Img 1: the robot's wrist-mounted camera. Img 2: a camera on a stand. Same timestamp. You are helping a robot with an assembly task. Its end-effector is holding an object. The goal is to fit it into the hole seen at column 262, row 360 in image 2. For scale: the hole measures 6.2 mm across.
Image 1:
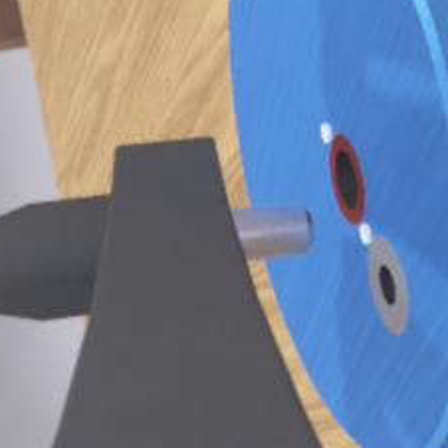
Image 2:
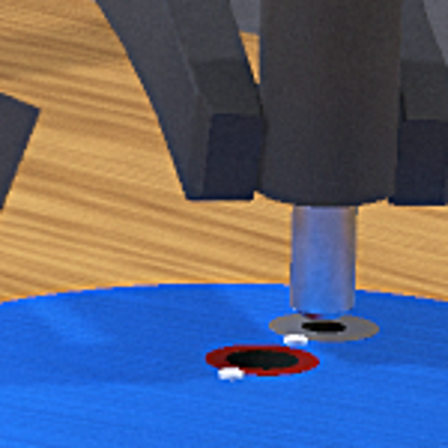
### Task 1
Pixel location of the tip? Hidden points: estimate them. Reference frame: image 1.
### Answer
(308, 226)
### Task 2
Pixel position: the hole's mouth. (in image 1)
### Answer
(346, 179)
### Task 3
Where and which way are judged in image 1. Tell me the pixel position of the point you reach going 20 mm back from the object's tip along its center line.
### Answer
(118, 251)
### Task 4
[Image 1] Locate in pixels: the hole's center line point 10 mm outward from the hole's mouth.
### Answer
(254, 196)
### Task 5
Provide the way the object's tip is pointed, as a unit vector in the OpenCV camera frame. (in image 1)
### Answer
[0.97, -0.11, 0.20]
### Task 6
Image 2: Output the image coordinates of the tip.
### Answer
(321, 312)
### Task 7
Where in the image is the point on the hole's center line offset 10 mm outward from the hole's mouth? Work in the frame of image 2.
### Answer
(268, 244)
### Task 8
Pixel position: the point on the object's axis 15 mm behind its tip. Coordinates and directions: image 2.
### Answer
(327, 141)
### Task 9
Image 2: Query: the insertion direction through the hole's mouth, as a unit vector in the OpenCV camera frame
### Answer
[-0.08, 0.99, 0.14]
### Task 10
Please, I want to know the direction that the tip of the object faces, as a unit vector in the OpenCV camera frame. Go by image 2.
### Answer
[-0.06, 0.98, 0.20]
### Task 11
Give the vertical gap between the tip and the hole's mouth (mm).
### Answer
4
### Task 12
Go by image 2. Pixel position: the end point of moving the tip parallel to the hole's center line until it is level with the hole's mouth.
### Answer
(319, 360)
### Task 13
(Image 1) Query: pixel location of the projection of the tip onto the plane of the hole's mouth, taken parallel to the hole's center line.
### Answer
(346, 219)
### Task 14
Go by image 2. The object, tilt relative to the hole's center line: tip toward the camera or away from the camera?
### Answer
away
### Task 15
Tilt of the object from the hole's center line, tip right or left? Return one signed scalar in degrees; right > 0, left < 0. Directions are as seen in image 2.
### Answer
1
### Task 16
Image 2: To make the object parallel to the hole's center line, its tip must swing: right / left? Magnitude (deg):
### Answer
1° left
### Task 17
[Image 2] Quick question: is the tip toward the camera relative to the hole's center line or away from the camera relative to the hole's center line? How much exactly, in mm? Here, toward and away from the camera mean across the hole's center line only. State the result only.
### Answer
0 mm
